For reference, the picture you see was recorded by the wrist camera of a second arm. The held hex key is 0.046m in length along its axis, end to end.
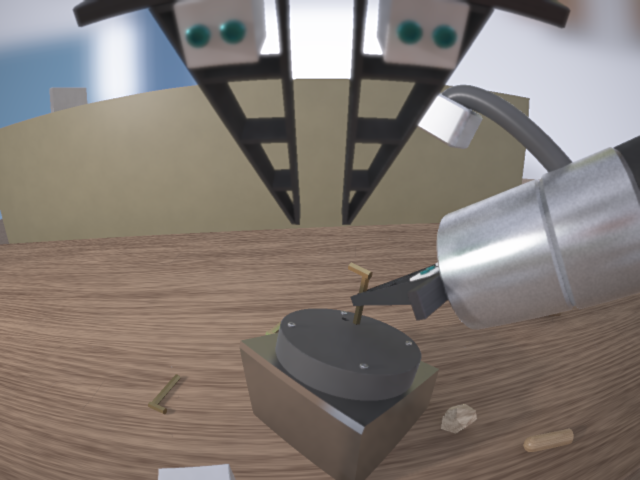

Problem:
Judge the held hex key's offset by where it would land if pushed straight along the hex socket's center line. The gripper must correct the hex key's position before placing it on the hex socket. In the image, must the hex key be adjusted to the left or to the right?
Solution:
To the left

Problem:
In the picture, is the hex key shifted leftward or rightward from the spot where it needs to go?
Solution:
It's shifted rightward.

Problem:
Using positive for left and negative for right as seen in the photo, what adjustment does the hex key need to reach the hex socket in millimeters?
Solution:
+8.8 mm

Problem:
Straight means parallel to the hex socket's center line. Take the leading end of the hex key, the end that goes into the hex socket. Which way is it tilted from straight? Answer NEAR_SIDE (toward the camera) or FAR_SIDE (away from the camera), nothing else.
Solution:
FAR_SIDE

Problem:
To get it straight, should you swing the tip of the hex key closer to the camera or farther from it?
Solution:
closer

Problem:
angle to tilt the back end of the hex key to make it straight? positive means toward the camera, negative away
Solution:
-13°

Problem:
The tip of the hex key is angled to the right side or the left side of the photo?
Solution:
It is angled to the right side.
